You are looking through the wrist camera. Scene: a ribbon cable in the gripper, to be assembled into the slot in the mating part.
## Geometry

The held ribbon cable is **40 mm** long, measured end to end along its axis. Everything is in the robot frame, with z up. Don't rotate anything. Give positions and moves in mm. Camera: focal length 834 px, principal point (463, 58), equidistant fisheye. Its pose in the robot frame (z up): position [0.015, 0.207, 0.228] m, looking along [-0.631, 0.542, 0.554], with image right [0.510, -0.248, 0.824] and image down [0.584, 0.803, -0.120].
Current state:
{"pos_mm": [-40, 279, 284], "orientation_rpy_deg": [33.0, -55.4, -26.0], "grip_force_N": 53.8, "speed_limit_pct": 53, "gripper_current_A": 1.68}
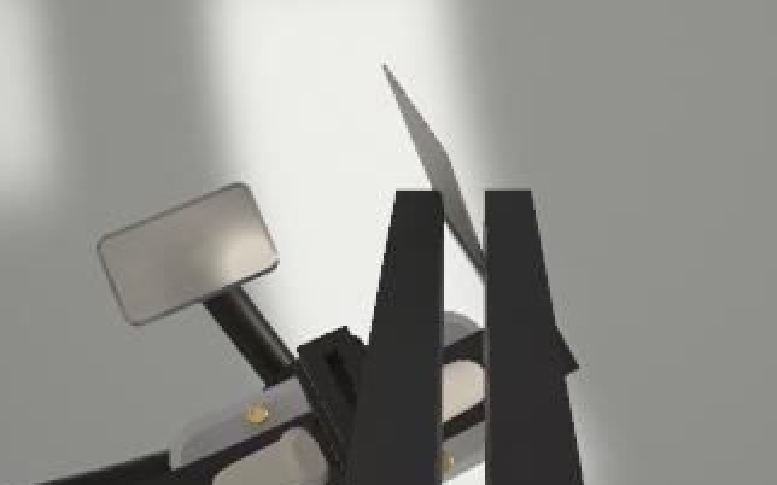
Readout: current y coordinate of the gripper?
279 mm
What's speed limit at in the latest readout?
53%
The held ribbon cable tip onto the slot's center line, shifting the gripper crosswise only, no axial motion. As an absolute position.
[-32, 286, 262]
